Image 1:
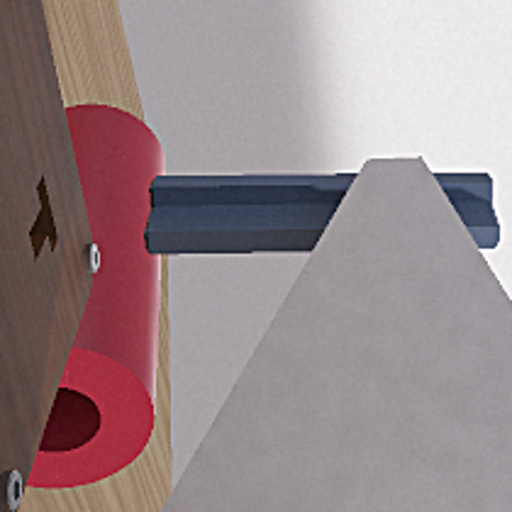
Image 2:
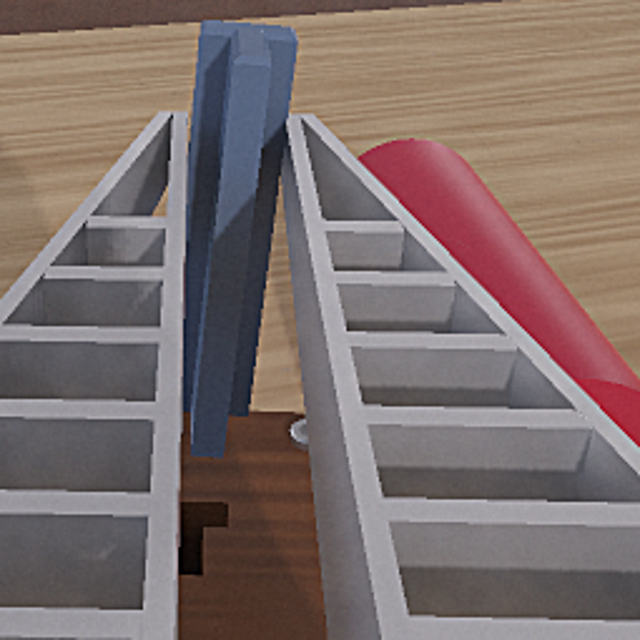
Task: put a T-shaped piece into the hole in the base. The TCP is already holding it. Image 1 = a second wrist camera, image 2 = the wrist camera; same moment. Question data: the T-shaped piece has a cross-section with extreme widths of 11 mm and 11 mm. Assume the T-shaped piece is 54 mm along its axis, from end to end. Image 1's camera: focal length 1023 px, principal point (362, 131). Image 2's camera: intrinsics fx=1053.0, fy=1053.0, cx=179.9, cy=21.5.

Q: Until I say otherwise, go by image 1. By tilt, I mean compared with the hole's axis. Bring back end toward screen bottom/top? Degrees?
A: Toward screen top, 4°
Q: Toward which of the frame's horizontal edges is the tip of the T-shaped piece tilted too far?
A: Toward the top edge
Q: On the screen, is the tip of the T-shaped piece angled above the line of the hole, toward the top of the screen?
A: Yes
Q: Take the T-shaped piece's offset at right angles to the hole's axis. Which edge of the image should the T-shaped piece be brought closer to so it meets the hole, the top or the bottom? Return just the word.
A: top
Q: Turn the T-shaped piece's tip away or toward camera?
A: away
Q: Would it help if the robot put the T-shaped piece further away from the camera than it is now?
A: No
